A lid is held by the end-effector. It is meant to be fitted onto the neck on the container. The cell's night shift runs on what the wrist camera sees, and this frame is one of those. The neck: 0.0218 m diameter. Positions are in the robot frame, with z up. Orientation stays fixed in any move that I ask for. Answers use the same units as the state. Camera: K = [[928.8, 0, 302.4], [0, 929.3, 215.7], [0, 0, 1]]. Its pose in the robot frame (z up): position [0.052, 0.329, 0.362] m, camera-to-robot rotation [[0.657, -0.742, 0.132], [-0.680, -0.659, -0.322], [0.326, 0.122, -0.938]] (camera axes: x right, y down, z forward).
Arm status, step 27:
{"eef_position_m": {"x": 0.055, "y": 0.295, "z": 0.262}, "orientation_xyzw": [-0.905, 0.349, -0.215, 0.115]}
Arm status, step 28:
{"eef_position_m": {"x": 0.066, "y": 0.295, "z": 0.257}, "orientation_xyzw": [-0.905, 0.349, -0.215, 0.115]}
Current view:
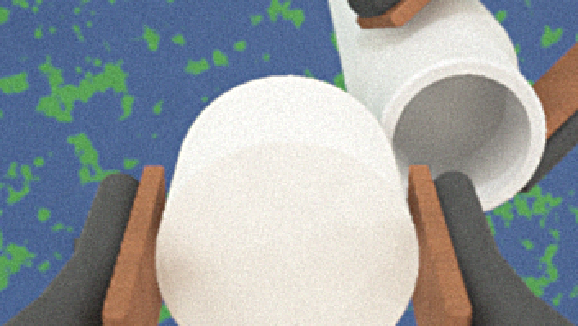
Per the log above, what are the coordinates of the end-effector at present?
{"x": 0.066, "y": 0.295, "z": 0.257}
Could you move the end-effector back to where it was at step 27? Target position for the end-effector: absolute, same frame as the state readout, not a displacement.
{"x": 0.055, "y": 0.295, "z": 0.262}
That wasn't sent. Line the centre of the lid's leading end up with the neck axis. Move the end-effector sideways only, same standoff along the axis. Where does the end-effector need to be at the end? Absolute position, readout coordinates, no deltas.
{"x": 0.084, "y": 0.284, "z": 0.265}
